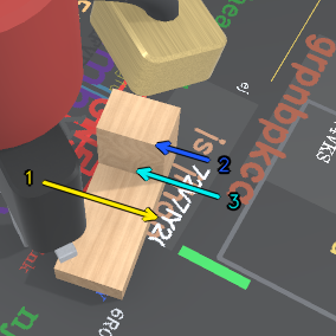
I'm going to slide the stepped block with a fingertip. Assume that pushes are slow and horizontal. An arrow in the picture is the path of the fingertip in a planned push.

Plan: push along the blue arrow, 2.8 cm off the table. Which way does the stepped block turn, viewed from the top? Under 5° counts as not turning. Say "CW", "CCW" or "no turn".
CCW

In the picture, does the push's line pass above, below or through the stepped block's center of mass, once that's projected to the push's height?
Above it

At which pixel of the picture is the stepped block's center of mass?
(126, 178)

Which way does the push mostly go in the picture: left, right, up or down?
left
